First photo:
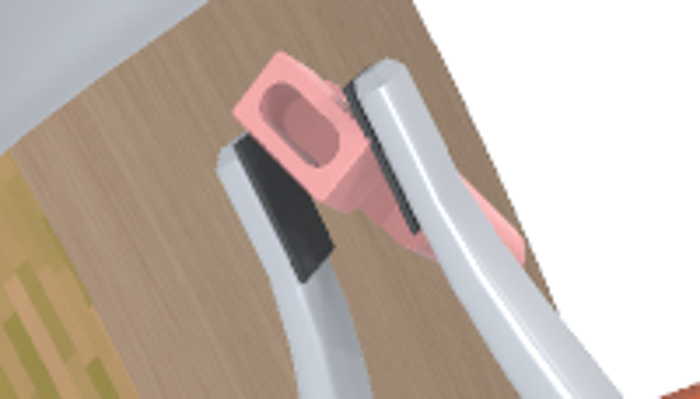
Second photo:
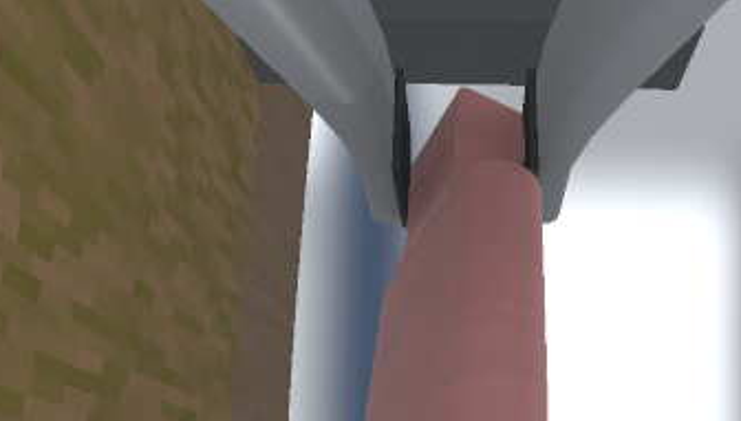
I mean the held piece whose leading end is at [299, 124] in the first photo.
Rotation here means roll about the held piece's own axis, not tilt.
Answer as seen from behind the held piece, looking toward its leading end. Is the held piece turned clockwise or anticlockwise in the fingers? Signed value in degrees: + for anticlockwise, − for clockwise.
-28

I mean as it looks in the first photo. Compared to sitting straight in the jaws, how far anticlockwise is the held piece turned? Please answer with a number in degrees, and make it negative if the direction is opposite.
+28
